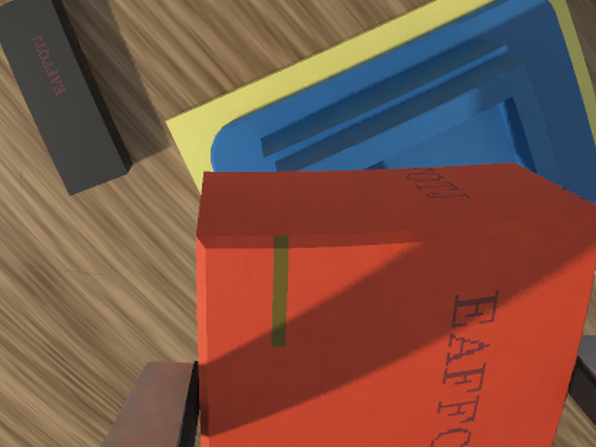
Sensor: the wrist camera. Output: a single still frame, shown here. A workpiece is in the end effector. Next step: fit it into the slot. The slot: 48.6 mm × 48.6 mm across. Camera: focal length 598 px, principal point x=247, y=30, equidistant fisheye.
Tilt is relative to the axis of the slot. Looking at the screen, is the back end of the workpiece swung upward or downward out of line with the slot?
upward
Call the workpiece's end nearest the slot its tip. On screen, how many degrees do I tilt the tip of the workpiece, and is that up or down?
3°, up
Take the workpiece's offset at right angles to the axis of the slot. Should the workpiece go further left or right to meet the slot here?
right
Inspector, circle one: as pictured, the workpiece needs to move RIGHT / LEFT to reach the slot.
Right
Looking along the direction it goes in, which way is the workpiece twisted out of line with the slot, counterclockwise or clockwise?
It's twisted 25° clockwise out of line.
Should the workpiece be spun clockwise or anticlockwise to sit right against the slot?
anticlockwise
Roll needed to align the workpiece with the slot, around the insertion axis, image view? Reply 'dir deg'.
ccw 25
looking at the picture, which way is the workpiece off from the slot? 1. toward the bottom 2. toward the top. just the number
2
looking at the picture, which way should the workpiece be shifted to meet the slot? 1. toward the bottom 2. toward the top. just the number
1
